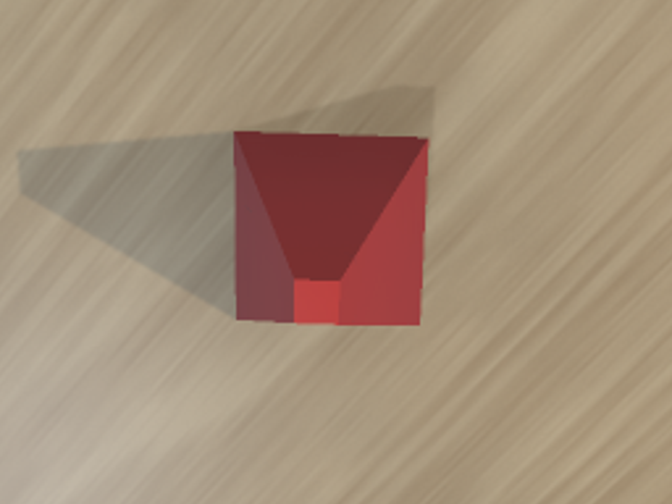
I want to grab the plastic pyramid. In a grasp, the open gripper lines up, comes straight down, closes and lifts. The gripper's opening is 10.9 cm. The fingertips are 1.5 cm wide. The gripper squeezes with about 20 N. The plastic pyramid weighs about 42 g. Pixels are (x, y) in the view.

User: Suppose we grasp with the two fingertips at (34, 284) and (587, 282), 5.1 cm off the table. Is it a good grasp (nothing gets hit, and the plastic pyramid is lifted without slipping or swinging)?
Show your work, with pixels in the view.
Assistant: Way in: clear.
The fingers overlap it by 0.8 cm from their tips.
Width at the pads: 1.3 cm
Once gripped, the pads press on it about 15° from head-on.
Weight: about 42 g
Center of mass: (326, 250), 0.1 cm horizontally from the middle of where it's gripped
The pads can hold that.
Answer: Yes.
